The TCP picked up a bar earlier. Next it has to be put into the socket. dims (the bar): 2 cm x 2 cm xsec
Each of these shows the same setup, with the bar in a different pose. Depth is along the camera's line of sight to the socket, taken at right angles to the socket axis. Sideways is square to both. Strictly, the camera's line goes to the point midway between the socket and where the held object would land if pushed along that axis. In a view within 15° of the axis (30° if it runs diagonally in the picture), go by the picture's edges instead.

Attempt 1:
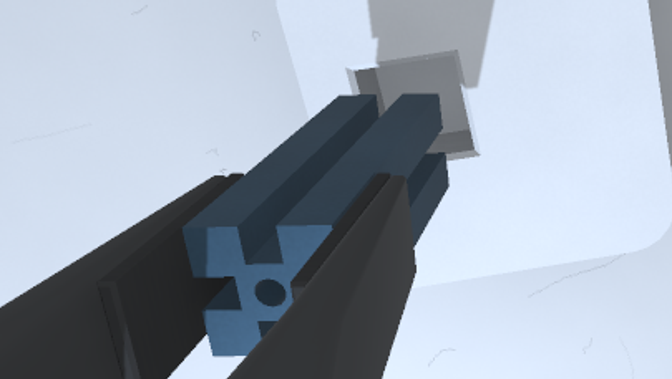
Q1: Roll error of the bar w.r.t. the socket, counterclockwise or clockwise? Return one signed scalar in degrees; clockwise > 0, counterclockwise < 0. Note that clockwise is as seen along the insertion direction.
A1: 7
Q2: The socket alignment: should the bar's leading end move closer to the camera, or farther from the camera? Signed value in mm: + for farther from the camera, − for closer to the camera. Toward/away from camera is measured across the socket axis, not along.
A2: -2.8
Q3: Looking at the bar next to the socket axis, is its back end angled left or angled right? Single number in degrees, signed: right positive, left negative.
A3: -3
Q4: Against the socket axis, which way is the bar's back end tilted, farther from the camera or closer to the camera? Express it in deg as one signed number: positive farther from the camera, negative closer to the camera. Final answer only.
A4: 4
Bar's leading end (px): (395, 141)

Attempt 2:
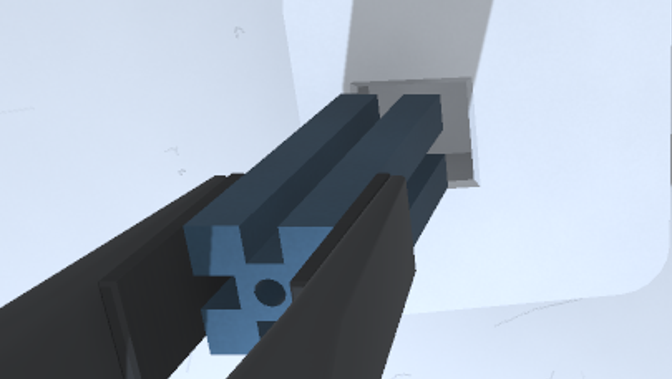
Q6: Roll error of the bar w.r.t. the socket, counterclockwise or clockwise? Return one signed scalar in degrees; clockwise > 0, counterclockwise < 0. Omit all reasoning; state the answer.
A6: 0
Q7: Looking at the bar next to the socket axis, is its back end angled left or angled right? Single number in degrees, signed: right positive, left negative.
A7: -11
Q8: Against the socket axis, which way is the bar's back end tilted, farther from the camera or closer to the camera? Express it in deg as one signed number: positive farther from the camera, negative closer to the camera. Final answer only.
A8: 3
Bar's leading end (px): (395, 141)

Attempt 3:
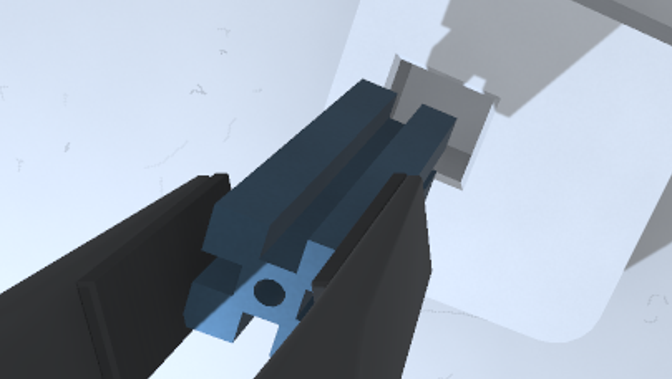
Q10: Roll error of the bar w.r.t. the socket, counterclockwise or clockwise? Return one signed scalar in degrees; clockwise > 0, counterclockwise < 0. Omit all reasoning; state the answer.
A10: 0
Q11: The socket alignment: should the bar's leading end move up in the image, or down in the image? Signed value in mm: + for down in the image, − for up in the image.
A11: 1.5
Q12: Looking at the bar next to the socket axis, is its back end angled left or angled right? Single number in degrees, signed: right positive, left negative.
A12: 0
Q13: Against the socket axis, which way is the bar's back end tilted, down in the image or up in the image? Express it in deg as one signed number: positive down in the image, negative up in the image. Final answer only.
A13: 1
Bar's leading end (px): (394, 141)

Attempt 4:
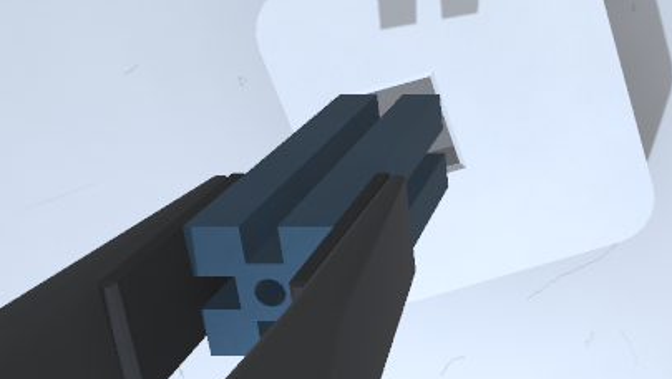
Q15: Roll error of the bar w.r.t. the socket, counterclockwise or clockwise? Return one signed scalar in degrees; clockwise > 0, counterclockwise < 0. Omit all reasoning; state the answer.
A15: 14
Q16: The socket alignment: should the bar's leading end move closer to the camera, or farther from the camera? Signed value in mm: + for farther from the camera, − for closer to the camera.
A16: 6.0
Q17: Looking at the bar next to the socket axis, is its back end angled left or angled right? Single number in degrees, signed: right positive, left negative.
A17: -5
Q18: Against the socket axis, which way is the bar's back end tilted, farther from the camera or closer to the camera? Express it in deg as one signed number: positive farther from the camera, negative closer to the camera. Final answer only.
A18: 7
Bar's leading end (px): (395, 141)

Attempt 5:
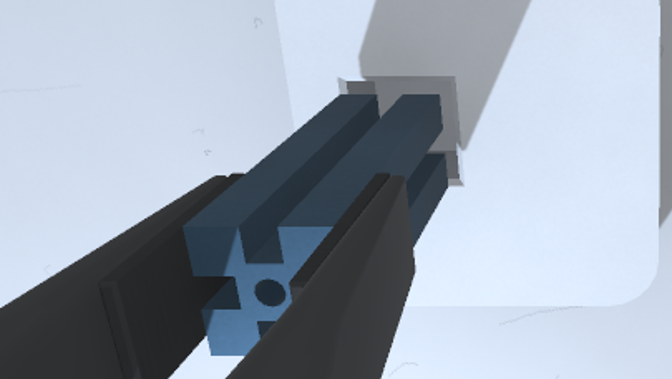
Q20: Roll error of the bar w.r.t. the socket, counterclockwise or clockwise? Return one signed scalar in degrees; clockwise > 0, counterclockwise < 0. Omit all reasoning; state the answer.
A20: 0
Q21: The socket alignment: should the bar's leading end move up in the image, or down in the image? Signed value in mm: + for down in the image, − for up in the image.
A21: 0.0
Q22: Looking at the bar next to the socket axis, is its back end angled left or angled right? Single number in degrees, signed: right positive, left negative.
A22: 0
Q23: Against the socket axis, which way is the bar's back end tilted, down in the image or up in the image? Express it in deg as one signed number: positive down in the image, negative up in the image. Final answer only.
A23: 0
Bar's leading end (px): (395, 141)

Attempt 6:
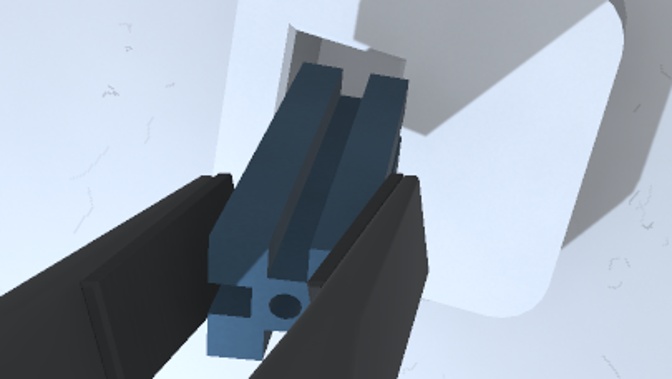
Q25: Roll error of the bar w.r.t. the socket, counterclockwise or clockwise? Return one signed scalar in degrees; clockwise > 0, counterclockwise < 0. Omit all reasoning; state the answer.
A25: -5
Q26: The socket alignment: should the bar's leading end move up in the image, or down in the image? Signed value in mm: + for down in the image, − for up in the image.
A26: -2.0
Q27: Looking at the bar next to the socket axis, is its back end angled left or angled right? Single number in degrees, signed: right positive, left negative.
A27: 8
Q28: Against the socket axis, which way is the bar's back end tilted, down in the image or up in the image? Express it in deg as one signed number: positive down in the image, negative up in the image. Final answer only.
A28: 7
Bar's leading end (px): (352, 116)

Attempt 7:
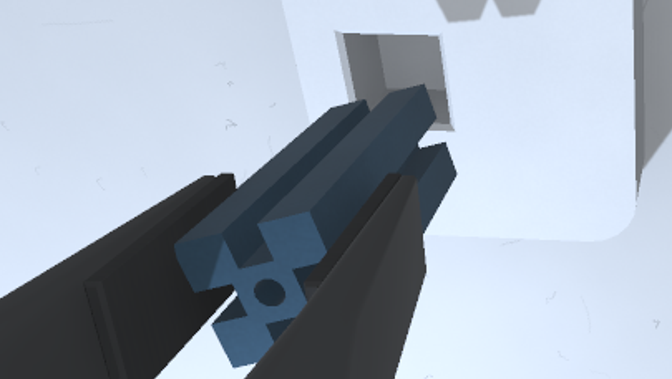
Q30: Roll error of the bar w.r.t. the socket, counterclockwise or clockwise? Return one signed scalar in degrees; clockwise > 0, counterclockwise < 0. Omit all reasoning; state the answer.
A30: -14
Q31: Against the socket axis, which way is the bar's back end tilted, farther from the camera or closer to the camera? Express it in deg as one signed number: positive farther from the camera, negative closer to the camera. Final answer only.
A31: -10
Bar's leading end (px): (395, 141)

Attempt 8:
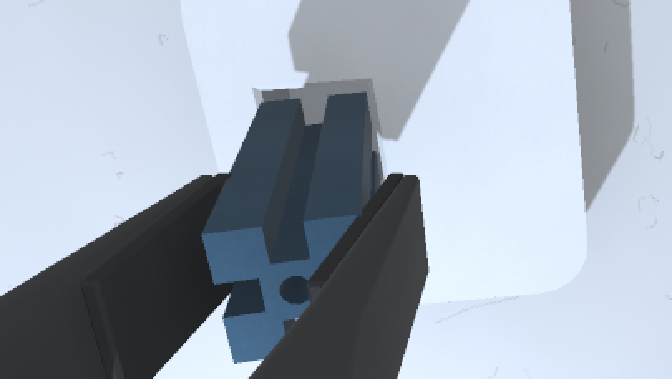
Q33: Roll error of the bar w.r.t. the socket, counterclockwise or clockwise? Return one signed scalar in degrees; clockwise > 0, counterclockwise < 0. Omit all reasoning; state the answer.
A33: 1
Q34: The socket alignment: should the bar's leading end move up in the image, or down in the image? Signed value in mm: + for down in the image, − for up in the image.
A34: 1.4
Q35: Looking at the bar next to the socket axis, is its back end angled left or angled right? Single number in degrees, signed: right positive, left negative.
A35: 9
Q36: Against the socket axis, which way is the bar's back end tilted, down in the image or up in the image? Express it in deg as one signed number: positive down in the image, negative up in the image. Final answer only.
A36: 0
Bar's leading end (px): (323, 144)
